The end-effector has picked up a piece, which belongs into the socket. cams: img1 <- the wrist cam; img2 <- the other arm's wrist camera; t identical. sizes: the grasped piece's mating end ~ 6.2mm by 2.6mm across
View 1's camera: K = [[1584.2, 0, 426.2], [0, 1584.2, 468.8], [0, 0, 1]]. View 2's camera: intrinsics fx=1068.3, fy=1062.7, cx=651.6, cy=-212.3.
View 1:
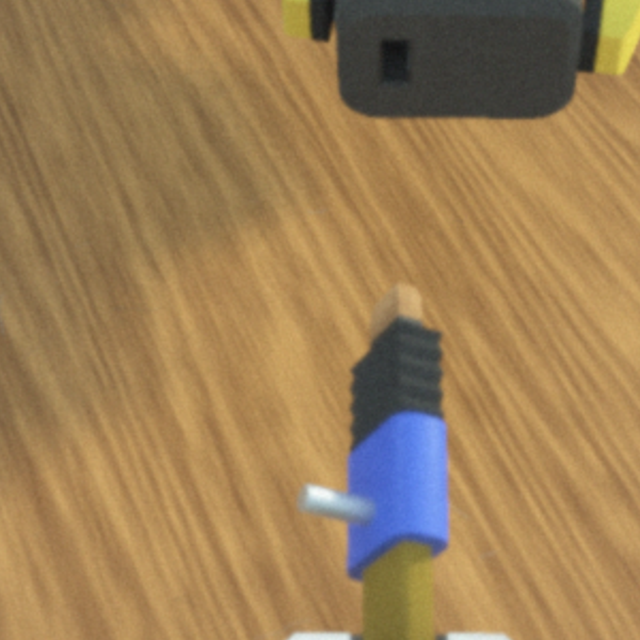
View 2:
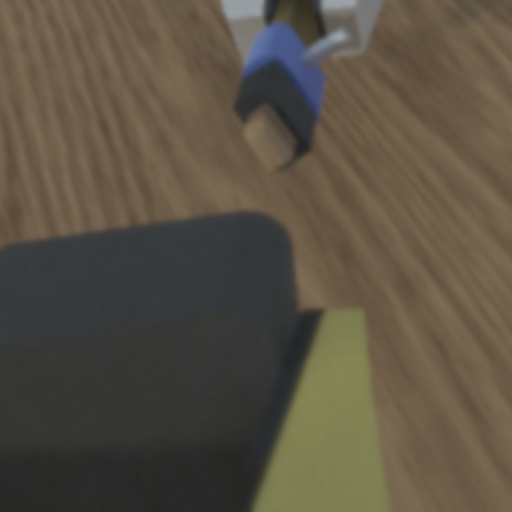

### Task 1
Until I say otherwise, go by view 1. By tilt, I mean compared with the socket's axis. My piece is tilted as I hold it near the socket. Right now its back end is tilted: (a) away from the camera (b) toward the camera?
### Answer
a
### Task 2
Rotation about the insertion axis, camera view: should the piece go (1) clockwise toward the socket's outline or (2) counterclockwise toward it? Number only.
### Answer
2
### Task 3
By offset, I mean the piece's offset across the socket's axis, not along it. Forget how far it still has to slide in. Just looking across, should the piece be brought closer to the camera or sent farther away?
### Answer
closer
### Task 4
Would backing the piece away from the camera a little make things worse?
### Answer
Yes
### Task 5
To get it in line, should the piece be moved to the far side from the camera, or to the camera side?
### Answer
To the camera side, 2 mm.
